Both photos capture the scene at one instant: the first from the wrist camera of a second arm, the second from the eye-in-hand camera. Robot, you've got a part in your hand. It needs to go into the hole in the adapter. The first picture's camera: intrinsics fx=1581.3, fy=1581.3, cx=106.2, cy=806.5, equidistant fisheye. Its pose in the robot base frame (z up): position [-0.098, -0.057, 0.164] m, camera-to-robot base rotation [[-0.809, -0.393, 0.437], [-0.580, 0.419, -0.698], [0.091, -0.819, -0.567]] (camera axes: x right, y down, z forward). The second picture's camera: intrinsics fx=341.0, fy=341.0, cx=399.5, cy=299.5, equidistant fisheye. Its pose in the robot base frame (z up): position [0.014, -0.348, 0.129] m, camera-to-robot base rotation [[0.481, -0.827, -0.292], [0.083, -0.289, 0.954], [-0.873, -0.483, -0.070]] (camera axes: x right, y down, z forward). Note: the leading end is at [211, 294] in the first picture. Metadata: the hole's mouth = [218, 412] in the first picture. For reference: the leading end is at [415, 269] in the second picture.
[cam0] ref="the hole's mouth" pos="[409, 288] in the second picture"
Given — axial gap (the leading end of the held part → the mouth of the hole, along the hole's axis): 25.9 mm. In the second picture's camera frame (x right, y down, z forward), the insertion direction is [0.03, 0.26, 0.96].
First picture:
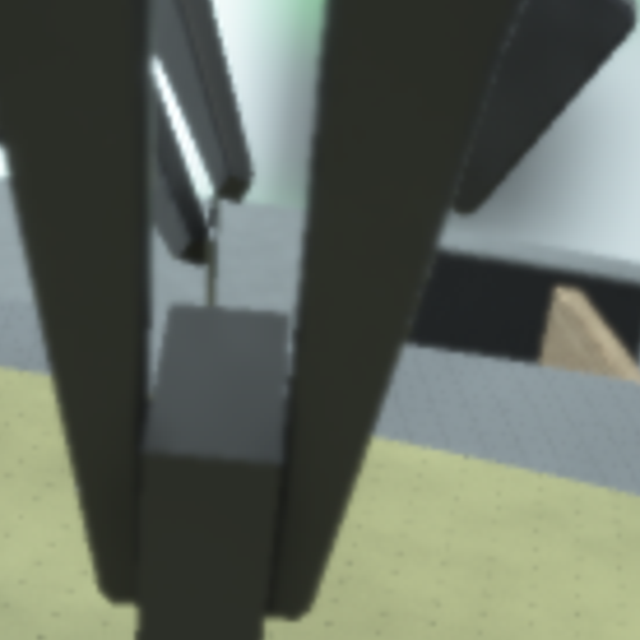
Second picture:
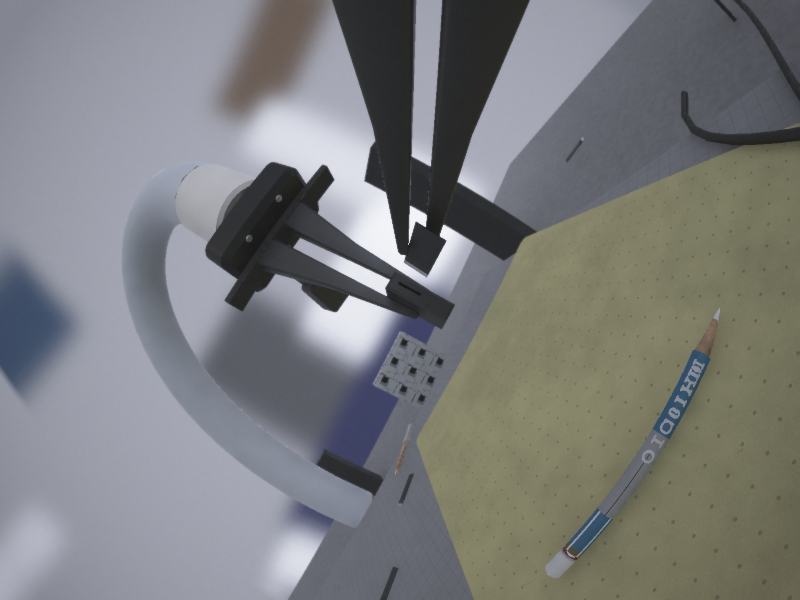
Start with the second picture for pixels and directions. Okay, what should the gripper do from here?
Tilt the part's tail end 7 degrees to the left, pivoting on its leading end. Twist it 3 degrees anticlockwise, as seen from its tail end. Move the part 2.7 mm to the left and 1.2 mm nearer to the camera. Then guide it straight in.
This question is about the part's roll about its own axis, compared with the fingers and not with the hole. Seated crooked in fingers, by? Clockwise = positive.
+27°
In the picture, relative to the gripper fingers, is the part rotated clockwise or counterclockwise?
It's rotated clockwise.
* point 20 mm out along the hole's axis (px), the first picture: [230, 308]
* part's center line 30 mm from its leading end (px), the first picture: [216, 205]
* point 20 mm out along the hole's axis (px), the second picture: [409, 276]
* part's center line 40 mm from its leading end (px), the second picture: [430, 231]
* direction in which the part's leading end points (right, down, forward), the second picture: [-0.09, 0.24, 0.97]
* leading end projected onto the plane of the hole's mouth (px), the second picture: [414, 286]
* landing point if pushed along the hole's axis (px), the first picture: [192, 426]
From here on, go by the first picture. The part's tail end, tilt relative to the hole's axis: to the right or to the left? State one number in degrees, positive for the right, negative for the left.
-2
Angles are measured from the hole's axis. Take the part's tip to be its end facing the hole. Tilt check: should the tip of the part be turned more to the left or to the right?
left
